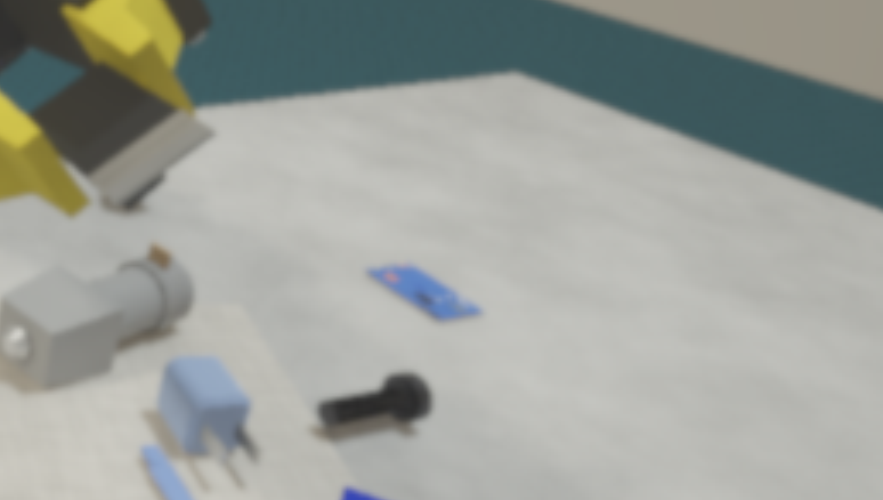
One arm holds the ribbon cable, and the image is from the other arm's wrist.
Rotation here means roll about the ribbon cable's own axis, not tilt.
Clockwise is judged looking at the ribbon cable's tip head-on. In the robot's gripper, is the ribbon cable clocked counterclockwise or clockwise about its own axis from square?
Clockwise
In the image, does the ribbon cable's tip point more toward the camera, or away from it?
Toward
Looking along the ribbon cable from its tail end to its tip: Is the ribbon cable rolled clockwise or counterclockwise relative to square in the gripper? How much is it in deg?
Counterclockwise, 6°
